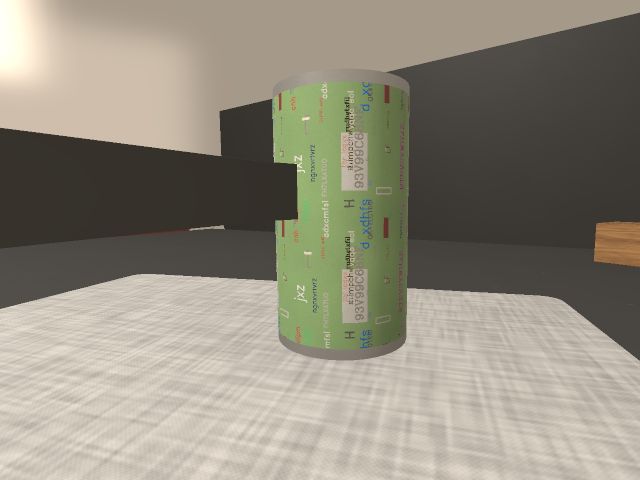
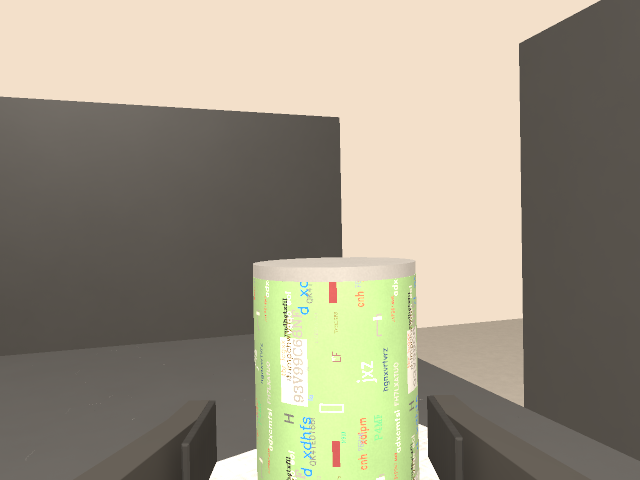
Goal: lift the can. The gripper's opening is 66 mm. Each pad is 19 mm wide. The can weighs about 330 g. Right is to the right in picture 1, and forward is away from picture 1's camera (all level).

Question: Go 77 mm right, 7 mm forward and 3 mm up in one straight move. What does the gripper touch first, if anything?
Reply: The can
